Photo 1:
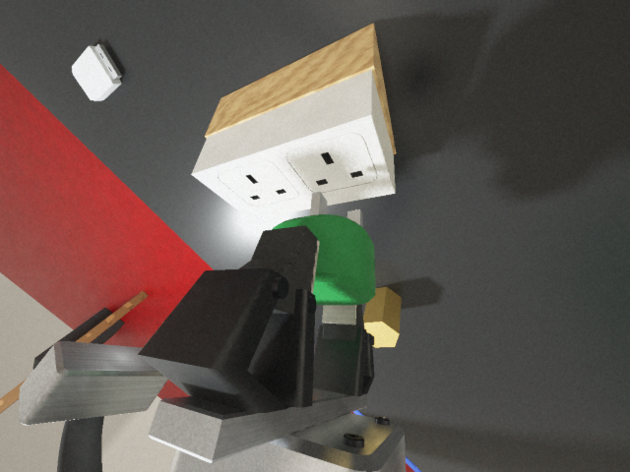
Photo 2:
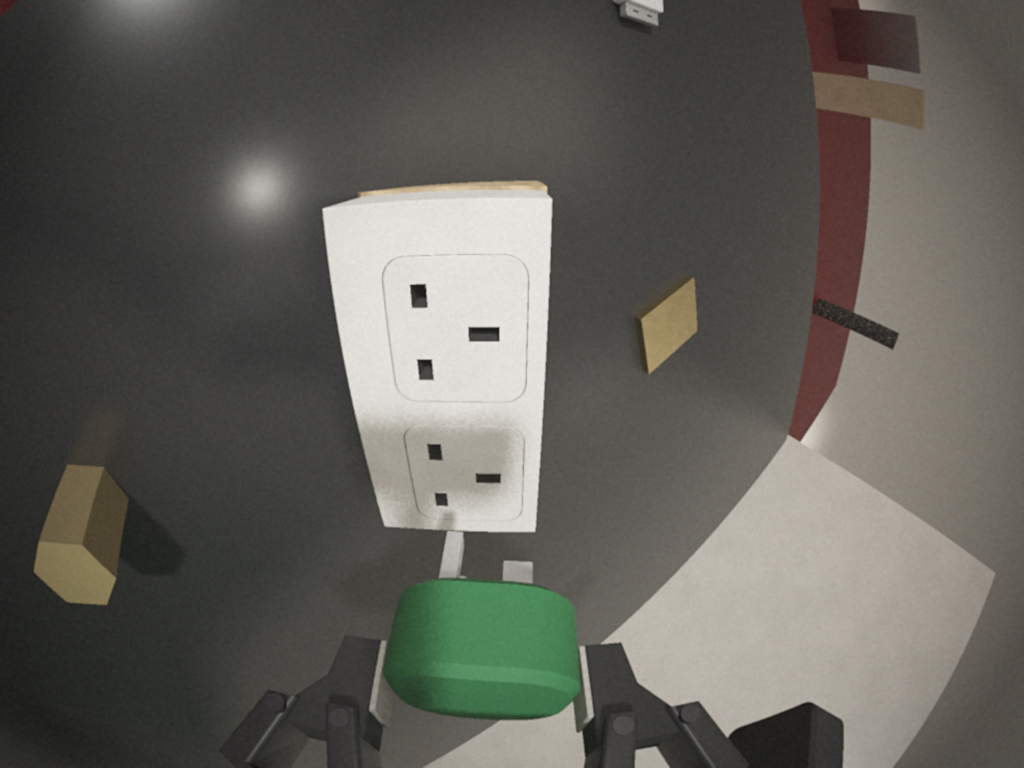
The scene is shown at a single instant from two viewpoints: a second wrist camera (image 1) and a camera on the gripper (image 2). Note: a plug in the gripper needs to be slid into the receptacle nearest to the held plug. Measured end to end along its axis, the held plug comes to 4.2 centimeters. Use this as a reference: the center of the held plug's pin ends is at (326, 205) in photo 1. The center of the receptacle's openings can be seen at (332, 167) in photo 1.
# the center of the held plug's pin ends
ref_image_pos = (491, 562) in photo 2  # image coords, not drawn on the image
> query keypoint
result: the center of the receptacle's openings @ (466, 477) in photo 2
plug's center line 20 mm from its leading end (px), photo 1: (323, 244)
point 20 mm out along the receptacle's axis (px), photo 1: (329, 196)
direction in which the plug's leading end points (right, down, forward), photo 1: [0.08, -0.90, 0.43]
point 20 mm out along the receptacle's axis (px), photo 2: (460, 522)
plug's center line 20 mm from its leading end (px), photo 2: (486, 624)
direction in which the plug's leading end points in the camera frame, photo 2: [0.03, -0.51, 0.86]
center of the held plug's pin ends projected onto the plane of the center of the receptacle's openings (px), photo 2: (495, 485)
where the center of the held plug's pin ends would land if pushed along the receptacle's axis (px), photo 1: (331, 153)

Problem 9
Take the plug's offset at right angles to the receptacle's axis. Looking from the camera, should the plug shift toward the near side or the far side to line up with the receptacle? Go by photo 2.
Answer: Near side

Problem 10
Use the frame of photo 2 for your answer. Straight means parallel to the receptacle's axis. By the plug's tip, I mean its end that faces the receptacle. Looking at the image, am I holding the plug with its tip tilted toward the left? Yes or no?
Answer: No

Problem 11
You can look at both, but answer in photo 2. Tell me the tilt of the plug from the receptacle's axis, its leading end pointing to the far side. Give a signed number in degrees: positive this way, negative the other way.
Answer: -1
